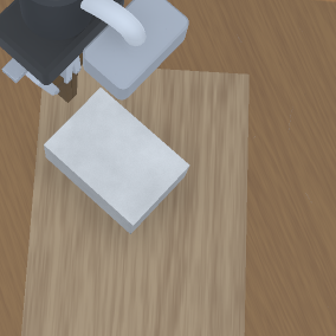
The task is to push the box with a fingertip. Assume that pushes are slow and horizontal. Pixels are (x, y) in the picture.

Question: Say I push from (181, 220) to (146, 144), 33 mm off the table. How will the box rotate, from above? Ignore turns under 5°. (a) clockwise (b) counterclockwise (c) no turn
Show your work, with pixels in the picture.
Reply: In the picture, it goes mostly up.
The center of mass is at (115, 161). Projected to the push's height, it's at (116, 157).
The push's line passes right of the center of mass.
Pushing up, right of the center of mass, turns it counterclockwise.
Answer: b
